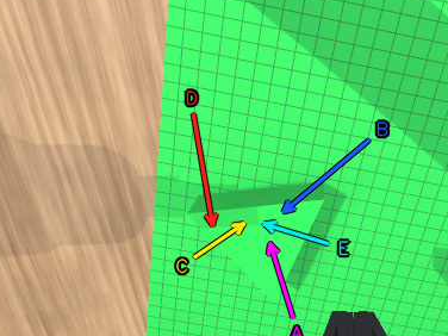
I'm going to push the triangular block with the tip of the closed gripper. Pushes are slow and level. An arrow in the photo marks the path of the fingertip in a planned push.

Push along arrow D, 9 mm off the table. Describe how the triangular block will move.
It slides, and turns counterclockwise by about 30° (seen from above).
